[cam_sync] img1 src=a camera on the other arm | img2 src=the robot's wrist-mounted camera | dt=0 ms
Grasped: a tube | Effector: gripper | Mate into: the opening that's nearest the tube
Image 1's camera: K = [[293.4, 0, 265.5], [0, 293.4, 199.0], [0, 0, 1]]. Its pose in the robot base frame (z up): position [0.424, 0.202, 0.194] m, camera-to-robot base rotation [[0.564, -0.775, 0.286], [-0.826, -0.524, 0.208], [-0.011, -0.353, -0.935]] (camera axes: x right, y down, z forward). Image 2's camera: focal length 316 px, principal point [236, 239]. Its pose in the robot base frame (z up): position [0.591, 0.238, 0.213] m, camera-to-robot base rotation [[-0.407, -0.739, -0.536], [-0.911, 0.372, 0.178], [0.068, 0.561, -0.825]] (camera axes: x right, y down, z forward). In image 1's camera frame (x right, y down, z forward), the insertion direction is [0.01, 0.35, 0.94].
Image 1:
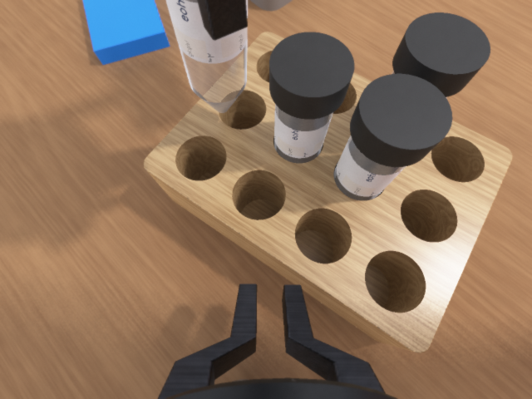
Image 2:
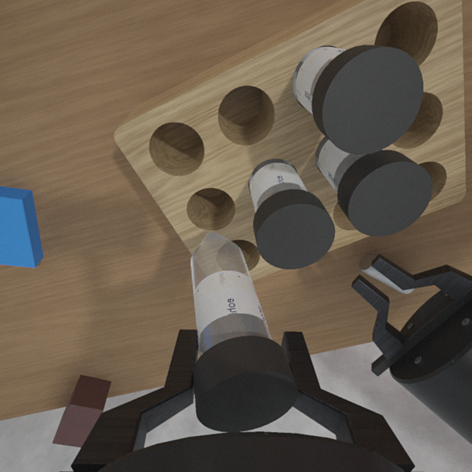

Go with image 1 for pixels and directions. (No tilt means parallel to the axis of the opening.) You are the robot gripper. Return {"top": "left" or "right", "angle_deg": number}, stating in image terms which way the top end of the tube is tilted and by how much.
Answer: {"top": "right", "angle_deg": 3}
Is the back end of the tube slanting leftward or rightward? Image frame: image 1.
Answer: It slants rightward.
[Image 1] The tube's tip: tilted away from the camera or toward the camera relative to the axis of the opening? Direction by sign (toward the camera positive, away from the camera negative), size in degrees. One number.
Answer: -5
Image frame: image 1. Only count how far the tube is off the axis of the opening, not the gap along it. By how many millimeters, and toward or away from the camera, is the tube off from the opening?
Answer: 4 mm toward the camera.
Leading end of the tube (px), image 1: [222, 107]
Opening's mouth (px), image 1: [242, 109]
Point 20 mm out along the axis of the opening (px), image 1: [239, 85]
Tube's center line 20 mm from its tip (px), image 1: [218, 84]
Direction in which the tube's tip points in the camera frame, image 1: [-0.07, 0.28, 0.96]
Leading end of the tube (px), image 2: [212, 236]
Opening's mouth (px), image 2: [211, 210]
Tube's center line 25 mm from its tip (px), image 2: [217, 261]
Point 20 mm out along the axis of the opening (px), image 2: [211, 228]
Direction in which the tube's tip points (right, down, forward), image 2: [-0.18, -0.53, 0.83]
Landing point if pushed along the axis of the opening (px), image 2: [211, 227]
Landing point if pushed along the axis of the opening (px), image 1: [224, 118]
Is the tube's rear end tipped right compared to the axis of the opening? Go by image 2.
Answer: Yes
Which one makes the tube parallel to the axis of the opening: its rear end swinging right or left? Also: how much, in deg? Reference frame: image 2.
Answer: 6 deg left
